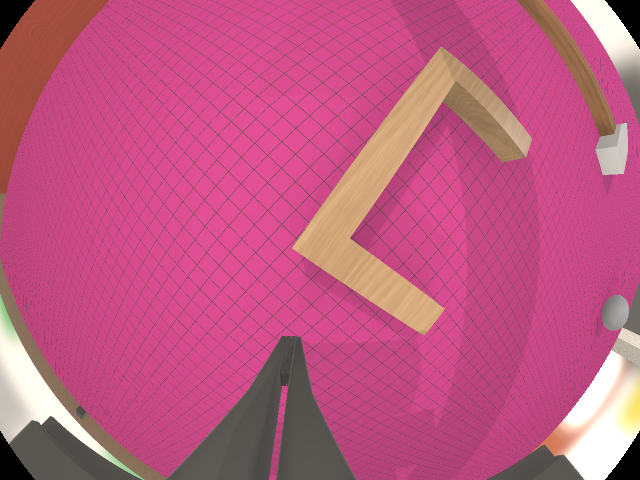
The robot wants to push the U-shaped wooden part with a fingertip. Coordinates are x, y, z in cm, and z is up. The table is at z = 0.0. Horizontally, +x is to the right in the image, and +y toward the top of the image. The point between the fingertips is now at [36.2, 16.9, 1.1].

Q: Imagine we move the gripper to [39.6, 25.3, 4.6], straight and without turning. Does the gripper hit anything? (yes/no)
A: no

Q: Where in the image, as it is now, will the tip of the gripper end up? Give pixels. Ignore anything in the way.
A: [407, 100]
